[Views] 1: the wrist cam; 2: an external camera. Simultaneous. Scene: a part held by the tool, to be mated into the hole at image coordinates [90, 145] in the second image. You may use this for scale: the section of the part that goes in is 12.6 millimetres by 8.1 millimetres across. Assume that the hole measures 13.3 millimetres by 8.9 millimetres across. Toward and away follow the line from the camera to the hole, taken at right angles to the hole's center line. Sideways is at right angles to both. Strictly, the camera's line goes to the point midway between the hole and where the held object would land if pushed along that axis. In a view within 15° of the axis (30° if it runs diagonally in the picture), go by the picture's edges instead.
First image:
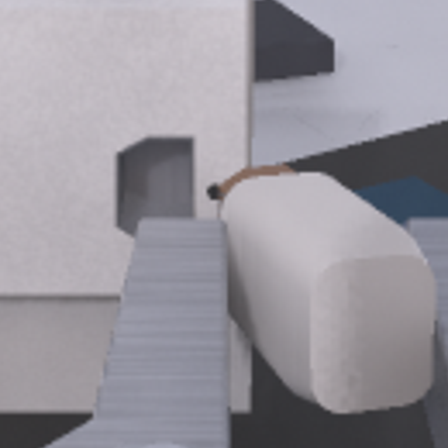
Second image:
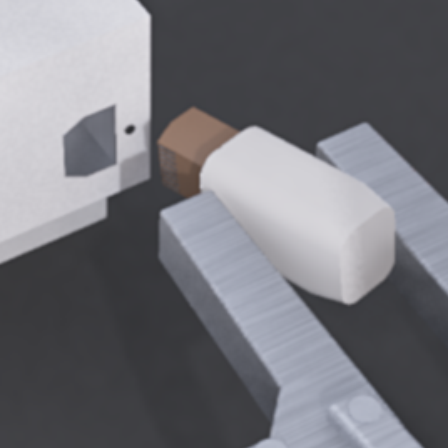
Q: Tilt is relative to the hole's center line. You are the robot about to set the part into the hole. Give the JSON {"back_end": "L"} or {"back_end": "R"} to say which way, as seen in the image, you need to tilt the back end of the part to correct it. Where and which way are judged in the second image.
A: {"back_end": "L"}
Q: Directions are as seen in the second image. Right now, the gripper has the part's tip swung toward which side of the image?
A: Left
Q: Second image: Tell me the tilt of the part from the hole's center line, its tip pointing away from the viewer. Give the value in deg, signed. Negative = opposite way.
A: 1.4
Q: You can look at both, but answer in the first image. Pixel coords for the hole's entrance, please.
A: [155, 191]
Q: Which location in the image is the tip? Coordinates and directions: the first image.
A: [251, 219]
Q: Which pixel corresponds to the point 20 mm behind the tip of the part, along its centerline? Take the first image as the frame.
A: [306, 270]
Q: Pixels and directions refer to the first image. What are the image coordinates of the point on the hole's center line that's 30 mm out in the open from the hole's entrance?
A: [143, 308]
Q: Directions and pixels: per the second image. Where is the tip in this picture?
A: [177, 149]
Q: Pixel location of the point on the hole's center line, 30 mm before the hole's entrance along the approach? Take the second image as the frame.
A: [187, 268]
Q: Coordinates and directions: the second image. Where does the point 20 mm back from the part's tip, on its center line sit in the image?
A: [270, 201]
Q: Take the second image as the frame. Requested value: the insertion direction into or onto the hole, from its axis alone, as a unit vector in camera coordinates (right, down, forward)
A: [-0.45, -0.63, 0.64]
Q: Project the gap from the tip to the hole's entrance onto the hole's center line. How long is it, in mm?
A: 8 mm
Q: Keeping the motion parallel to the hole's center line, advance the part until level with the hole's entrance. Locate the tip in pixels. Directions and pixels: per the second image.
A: [152, 120]
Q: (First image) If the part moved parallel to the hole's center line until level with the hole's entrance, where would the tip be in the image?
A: [250, 192]
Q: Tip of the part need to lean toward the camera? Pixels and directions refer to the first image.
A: Yes
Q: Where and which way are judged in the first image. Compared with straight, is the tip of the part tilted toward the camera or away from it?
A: The tip is tilted 9.1° away from the camera.
